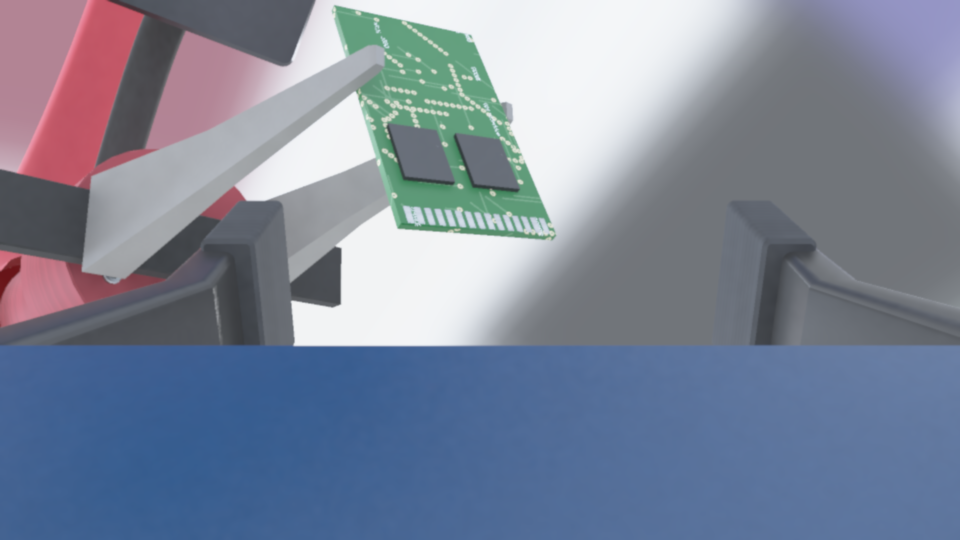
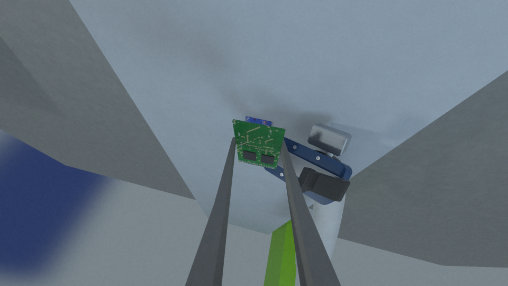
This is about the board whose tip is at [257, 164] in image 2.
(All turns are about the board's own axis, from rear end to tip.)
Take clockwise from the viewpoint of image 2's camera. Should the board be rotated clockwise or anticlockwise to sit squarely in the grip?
anticlockwise
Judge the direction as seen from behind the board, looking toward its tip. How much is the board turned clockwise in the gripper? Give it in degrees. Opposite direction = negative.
13
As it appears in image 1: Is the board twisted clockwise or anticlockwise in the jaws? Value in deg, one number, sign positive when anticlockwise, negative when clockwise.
13
